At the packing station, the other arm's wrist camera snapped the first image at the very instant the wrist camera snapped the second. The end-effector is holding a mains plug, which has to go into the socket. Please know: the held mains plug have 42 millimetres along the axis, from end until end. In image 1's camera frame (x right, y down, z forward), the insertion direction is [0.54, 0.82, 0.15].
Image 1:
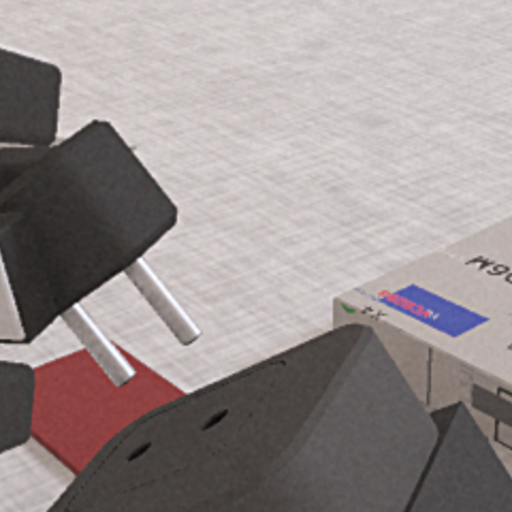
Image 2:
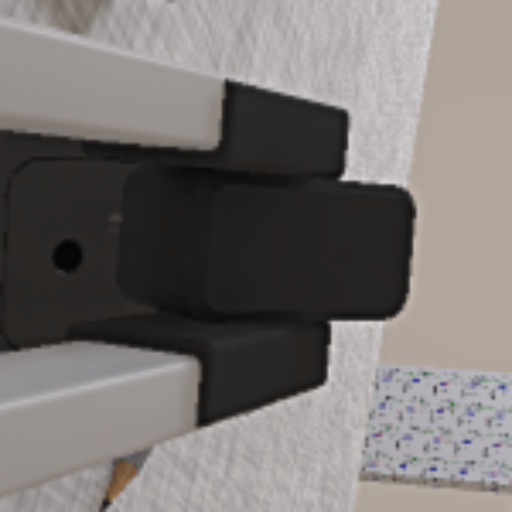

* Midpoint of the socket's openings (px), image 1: (175, 436)
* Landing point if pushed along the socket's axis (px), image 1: (197, 415)
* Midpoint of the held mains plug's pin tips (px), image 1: (159, 360)
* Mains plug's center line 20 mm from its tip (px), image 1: (91, 275)
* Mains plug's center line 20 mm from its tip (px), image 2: (236, 237)
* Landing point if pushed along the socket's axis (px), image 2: (131, 220)
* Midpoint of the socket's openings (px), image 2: (119, 255)
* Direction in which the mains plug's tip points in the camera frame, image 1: [0.62, 0.78, 0.10]
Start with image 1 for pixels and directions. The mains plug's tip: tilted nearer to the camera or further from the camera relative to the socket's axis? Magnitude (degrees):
4° nearer
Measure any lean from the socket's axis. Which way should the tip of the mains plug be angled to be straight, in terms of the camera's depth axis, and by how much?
Away from the camera, 4°
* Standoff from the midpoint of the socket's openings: 12.3 mm
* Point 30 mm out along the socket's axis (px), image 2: (225, 274)
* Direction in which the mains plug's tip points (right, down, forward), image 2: [-0.71, -0.08, 0.70]
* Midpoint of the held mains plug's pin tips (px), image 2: (172, 226)
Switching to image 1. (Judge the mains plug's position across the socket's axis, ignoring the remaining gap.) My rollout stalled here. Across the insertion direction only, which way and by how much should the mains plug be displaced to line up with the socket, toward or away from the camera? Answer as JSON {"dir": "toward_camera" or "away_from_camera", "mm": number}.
{"dir": "toward_camera", "mm": 3.4}
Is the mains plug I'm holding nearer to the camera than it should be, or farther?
It's farther than it should be.
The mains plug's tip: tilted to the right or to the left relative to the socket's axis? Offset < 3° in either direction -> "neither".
Right
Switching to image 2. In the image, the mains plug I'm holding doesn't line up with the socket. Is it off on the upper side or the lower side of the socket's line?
upper
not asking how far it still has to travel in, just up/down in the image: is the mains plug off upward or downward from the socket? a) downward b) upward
b
